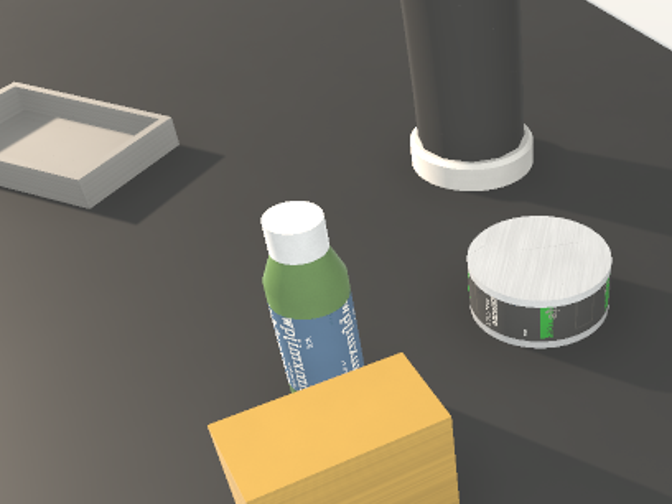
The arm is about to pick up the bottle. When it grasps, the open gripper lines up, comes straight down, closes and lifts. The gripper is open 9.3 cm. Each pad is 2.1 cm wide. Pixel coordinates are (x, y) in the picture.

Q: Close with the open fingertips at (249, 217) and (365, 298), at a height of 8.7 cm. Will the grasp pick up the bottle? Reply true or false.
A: true
